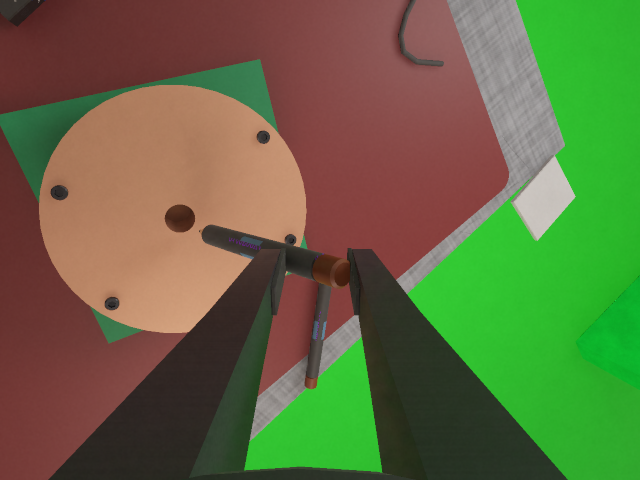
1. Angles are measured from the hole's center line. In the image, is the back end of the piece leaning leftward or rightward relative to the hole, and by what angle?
Rightward, 19°

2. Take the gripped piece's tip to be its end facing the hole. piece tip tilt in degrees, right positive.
-19

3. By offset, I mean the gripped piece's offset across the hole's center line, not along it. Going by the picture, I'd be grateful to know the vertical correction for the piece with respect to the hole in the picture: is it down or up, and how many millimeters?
Up, 6 mm

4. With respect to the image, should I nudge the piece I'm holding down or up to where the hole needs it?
up

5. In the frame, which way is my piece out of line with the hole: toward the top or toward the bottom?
bottom

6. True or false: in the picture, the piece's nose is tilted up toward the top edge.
False

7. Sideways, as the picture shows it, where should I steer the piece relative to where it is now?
Further left
